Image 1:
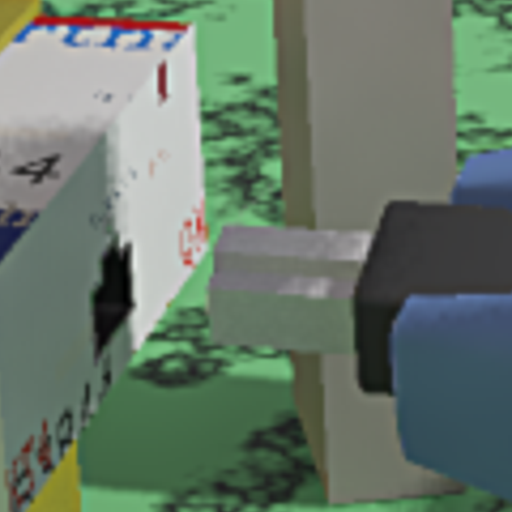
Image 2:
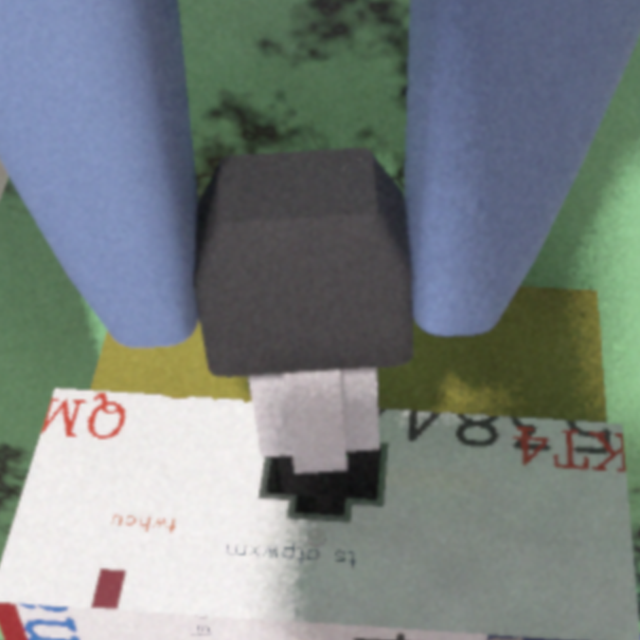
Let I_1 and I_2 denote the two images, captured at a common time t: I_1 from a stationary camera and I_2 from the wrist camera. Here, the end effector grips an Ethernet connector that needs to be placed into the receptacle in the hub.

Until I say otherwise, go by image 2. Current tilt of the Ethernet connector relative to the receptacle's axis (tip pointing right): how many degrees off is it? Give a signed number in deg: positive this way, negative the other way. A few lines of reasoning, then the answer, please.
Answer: Tip at (319, 427)
30 mm back along its center line: (298, 204)
If it were straight, that would be at (313, 209)
The difference has a component of 14.9 px left
At about 12.03 px/mm, that's 14.9 / 12.03 = 1.2 mm
Its tail end leans asin(1.2 / 30) = 2° that way, so its tip points right
Answer: 2

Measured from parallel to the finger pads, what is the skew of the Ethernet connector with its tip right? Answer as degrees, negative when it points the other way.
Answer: 2

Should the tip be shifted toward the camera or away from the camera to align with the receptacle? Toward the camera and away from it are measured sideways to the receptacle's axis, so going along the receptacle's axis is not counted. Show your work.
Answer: Image 2: tip at (319, 427), receptacle at (324, 470)
Image 1: tip at (221, 283), receptacle at (112, 301)
Let g be the gap along the axis, d the offset away from image 2's camera, and s the offset to the right in image 2
s ≈ -0.4 mm
In image 2 it looks 4.2 mm out along the axis: 0.58 g + 0.82 d = 4.2
In image 1 it looks 10.5 mm out along the axis: 0.95 g + 0.17 d - 0.26 s = 10.5
Solving: g = 11.5 mm, d = -3.0 mm
Answer: Away

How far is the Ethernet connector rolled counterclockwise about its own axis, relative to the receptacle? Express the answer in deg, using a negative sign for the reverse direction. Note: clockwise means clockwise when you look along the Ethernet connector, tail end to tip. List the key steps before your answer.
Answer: Across its tip, its midline runs from (260, 431) to (377, 423)
Matched to the receptacle, that would run from (261, 425) to (377, 429)
So it's rolled about 8° counterclockwise
Answer: 8
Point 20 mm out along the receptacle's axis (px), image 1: (307, 318)
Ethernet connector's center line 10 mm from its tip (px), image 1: (321, 291)
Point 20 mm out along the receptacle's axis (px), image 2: (321, 349)
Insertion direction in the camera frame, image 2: [-0.02, 0.71, 0.70]
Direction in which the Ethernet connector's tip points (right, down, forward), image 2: [0.02, 0.72, 0.69]
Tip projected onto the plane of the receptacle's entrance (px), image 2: (320, 493)
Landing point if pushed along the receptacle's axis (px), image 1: (111, 274)
